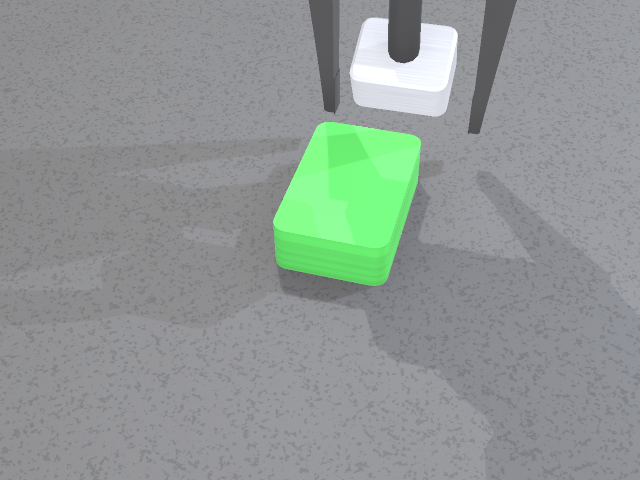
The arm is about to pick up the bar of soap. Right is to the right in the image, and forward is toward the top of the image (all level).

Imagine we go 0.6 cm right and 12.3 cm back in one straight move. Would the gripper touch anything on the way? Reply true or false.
true
